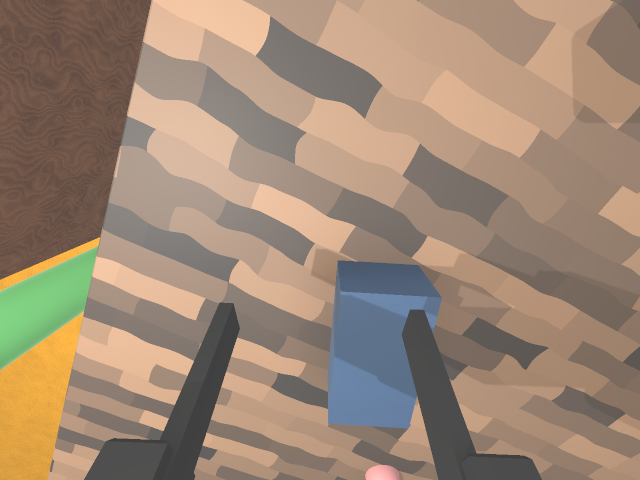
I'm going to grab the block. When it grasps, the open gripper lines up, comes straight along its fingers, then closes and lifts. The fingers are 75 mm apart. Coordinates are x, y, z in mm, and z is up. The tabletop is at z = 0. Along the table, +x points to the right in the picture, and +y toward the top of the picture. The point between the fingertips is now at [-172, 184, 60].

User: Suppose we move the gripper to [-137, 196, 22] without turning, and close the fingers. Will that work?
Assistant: No.
